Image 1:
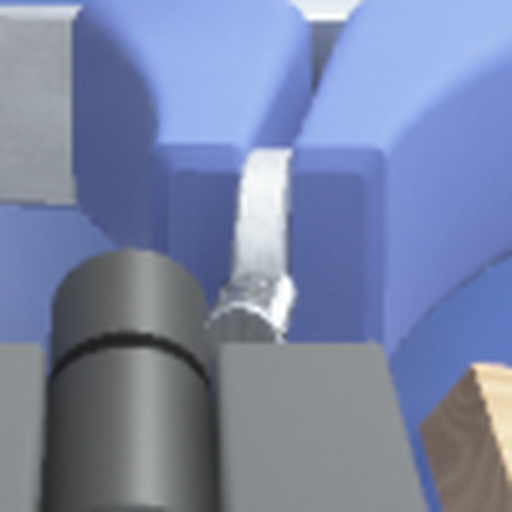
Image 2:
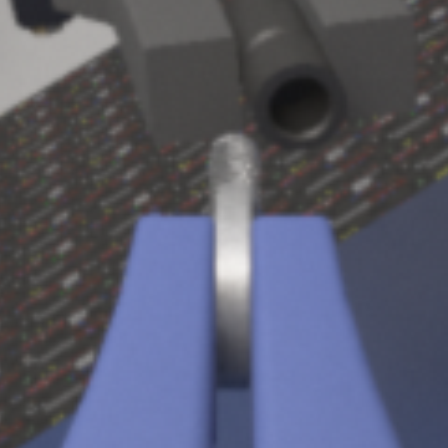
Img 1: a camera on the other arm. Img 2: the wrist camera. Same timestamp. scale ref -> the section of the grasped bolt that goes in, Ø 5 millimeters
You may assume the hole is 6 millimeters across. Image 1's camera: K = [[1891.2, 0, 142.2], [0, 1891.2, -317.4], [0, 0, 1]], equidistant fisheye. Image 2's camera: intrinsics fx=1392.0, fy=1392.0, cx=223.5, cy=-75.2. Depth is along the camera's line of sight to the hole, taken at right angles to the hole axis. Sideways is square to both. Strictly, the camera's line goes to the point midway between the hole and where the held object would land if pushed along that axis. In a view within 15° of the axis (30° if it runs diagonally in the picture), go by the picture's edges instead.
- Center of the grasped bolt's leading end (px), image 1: [241, 341]
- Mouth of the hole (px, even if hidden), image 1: [129, 311]
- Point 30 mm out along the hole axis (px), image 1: [130, 70]
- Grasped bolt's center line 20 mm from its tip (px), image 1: [273, 258]
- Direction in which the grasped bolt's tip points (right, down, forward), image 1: [-0.17, -0.04, -0.98]
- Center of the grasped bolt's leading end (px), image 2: [234, 151]
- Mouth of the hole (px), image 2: [300, 108]
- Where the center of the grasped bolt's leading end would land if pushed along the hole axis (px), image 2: [233, 146]
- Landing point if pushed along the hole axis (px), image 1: [242, 351]

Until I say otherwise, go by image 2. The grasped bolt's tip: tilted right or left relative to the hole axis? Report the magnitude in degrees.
Right, 15°

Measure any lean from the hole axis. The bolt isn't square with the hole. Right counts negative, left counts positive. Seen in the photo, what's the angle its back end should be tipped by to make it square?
-15°

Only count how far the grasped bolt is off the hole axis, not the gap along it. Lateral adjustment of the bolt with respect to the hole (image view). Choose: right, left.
Right

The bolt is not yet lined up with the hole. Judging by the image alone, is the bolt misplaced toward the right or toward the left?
Toward the left

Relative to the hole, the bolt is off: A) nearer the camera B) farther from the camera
B

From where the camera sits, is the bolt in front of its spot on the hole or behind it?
behind

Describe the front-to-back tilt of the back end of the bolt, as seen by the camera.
Leaning away from the camera

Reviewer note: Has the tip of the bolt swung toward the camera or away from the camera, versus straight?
The tip has swung 17° toward the camera.

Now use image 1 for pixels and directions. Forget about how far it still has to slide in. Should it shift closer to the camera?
Yes
